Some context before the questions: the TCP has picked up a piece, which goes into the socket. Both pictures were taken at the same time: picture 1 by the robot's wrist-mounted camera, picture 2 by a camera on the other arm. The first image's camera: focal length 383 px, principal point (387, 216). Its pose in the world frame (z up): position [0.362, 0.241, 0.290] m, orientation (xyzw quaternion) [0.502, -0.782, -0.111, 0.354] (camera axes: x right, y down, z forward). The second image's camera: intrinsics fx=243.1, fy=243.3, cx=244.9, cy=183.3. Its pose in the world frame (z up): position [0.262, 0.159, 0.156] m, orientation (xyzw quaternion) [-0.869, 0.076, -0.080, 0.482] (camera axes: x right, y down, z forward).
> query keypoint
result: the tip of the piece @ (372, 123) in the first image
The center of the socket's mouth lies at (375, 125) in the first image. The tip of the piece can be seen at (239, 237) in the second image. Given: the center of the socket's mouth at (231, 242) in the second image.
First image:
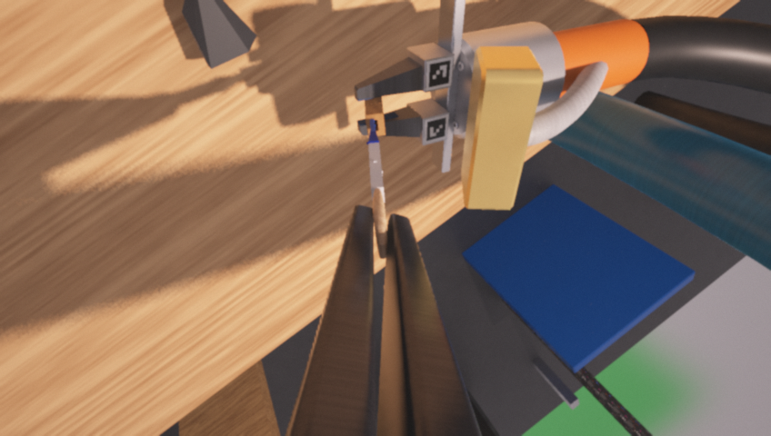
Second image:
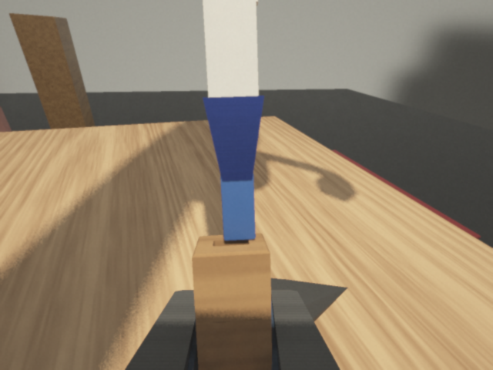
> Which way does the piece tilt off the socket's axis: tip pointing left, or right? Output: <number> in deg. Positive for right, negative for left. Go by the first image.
-1
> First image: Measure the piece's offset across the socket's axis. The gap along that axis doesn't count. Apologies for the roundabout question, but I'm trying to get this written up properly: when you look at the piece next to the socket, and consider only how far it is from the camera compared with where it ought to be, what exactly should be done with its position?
Move it farther from the camera
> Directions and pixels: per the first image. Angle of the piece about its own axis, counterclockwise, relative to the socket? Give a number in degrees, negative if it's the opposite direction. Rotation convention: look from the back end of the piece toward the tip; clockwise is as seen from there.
-2
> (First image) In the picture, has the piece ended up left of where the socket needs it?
Yes
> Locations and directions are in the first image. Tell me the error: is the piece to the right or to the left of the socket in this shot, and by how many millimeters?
To the left, 1.4 millimeters
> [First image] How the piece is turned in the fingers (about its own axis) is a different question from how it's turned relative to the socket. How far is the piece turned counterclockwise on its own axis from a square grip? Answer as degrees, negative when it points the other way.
21
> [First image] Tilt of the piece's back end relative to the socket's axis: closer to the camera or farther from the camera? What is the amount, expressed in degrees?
1° farther
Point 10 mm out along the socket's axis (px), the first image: (375, 136)
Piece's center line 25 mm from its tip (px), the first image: (374, 151)
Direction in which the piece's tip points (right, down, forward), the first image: [-0.07, -0.68, 0.73]
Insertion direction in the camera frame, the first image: [-0.05, -0.68, 0.74]
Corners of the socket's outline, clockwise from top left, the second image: (213, 240), (248, 238), (249, 244), (212, 246)
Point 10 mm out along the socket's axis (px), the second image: (229, 185)
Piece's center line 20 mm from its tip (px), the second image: (234, 123)
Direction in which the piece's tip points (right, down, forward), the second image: [0.04, 0.99, 0.15]
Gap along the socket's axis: 0.4 mm
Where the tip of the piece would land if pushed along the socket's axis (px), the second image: (239, 239)
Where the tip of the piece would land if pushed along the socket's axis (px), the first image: (372, 123)
